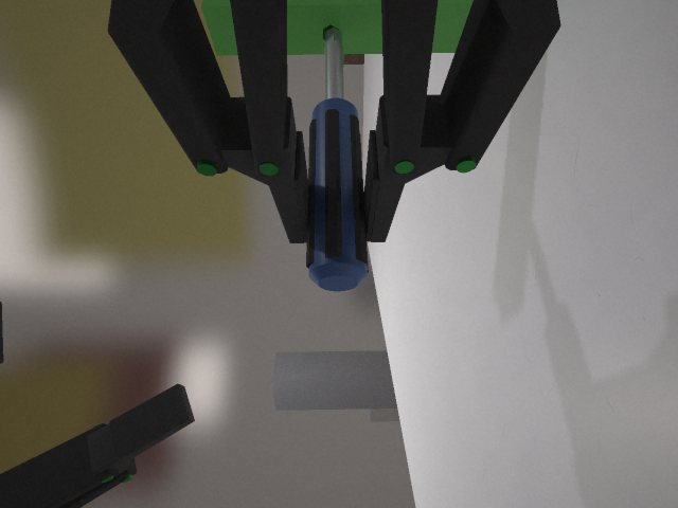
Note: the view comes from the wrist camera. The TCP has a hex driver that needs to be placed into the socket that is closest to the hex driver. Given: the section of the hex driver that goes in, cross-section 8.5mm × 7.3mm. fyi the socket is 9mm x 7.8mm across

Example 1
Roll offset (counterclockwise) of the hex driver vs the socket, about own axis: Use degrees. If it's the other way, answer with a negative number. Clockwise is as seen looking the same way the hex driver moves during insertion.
0
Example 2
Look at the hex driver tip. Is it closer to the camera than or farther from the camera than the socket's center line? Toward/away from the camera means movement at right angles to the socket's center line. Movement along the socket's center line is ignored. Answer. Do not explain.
Closer
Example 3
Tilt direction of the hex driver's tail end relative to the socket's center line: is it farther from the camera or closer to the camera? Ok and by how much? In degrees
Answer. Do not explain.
0 degrees
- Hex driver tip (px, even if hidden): (333, 35)
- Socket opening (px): (330, 34)
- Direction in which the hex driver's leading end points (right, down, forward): [-0.02, -0.89, 0.46]
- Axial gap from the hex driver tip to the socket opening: 4 mm
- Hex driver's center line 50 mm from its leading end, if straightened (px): (334, 112)
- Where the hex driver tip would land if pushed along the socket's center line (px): (333, 30)
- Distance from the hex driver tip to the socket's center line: 2 mm
